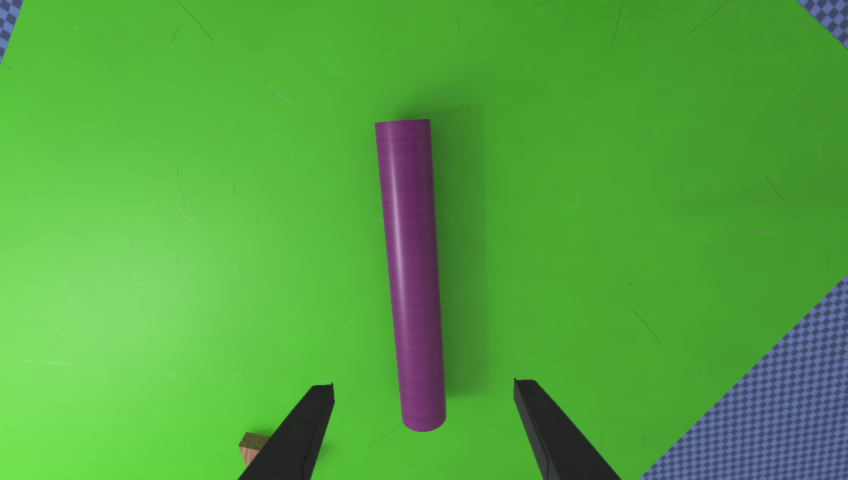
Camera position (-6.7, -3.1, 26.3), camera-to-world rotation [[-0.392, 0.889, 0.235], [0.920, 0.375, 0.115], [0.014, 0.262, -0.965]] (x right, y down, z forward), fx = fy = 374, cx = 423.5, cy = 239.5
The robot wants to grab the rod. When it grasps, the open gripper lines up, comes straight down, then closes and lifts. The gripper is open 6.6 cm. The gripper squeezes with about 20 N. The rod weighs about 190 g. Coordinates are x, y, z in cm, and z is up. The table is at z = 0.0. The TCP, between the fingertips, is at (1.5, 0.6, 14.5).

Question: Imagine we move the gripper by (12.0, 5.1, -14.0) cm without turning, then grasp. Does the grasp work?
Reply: No

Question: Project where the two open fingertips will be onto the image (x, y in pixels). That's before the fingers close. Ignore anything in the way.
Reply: (380, 416) and (461, 414)

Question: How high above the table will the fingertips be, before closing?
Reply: 0.5 cm

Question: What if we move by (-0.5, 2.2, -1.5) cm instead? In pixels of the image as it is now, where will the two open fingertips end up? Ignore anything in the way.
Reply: (398, 376) and (558, 372)

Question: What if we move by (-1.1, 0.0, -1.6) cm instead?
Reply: (352, 343) and (515, 339)

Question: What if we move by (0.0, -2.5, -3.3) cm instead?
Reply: (297, 326) and (446, 322)

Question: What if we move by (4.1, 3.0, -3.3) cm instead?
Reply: (378, 435) and (513, 431)
